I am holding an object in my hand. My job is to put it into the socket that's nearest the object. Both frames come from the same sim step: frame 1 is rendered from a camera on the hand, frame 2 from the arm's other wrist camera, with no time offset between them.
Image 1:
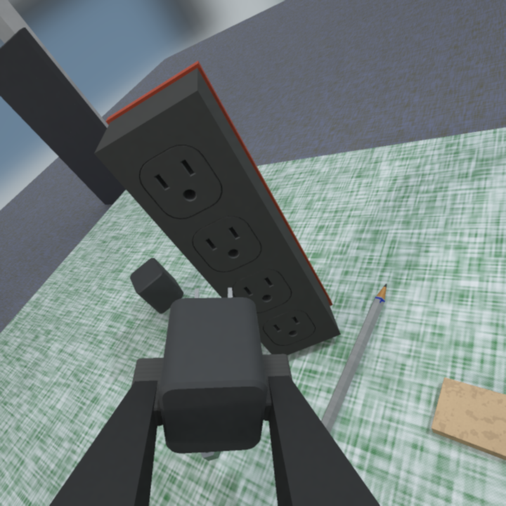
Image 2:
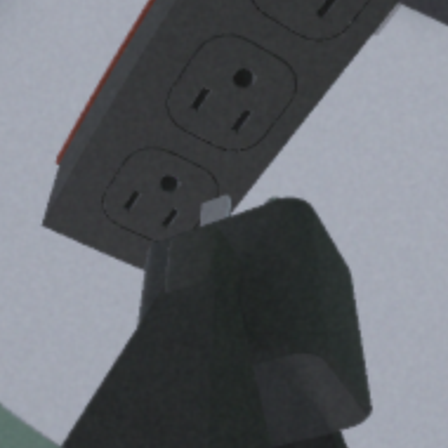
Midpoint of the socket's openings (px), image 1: [227, 245]
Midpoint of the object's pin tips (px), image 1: [213, 303]
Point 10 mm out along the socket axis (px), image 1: [229, 259]
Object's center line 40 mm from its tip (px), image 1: [213, 392]
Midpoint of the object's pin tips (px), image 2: [250, 212]
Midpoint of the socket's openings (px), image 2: [231, 95]
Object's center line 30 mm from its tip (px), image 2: [251, 321]
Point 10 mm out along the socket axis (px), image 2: [232, 115]
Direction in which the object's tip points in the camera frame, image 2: [-0.08, -0.57, 0.82]
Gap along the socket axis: 38.0 mm
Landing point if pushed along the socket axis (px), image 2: [241, 121]
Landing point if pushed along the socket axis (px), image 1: [210, 244]
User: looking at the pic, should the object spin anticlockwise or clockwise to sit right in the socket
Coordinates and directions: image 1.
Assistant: anticlockwise
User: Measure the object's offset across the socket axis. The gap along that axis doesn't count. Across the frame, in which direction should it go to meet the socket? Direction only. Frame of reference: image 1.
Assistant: right
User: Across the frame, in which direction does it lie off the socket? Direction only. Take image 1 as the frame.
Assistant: left
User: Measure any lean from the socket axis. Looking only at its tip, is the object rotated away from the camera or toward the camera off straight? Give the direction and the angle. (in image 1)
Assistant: Away from the camera, 5°
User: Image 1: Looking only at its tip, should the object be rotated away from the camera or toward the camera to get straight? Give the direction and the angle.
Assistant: Toward the camera, 5°
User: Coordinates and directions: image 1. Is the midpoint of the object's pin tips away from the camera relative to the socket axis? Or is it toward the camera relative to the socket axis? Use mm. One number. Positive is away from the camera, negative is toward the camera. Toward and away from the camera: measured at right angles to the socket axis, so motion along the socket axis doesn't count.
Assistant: -1.7
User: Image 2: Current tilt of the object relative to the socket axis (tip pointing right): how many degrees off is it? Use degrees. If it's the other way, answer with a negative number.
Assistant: 4
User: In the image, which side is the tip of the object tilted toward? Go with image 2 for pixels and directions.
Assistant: Right
